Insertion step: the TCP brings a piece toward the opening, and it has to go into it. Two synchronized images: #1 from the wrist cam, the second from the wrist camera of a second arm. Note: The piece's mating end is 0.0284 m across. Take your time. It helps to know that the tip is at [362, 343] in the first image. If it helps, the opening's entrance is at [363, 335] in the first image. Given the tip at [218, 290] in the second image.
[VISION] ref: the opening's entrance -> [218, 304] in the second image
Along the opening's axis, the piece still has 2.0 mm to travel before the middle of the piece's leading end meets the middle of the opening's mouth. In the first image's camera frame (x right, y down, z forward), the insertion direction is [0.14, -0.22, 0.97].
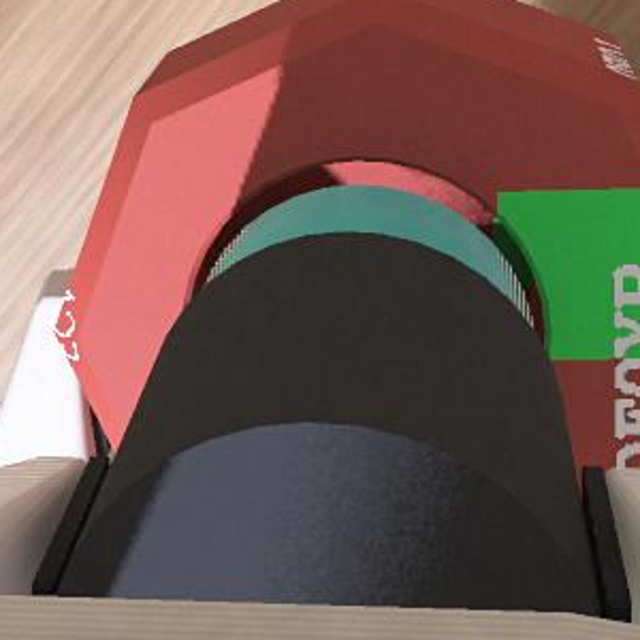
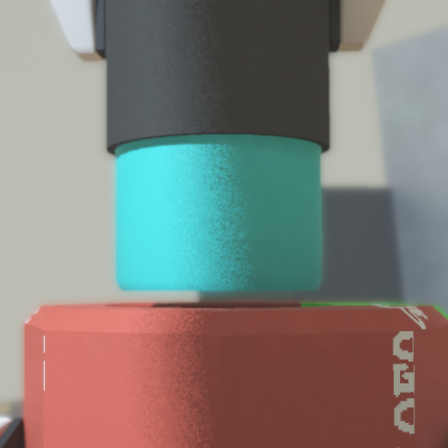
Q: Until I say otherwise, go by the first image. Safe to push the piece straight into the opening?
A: Yes. It's lined up and straight, so slide it straight in.
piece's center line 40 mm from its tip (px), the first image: [337, 561]
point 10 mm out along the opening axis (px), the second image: [218, 232]
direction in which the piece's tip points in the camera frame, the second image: [0.00, 1.00, -0.05]
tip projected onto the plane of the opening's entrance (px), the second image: [218, 304]
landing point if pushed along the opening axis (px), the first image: [363, 335]

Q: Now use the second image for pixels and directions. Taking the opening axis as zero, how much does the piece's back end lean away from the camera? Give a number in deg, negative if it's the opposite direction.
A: 0.0
